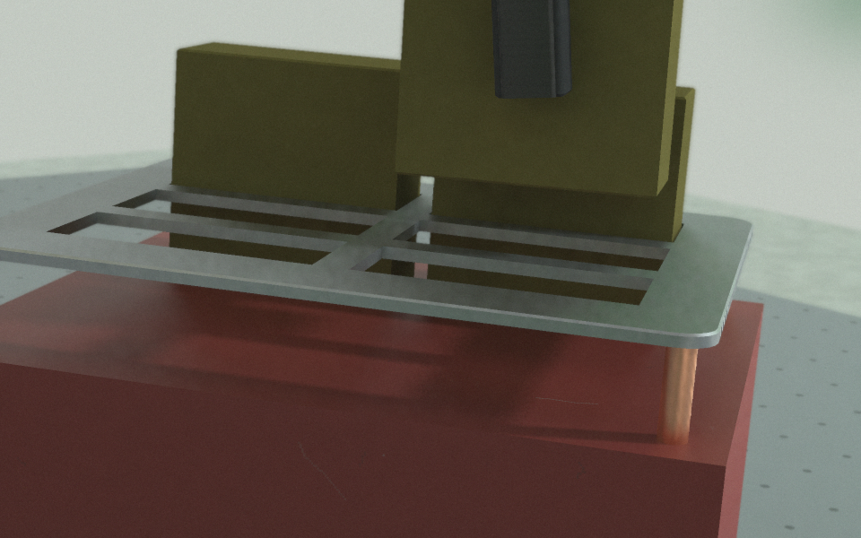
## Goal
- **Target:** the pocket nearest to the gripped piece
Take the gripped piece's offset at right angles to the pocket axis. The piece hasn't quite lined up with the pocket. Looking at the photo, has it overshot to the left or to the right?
It has overshot to the left.
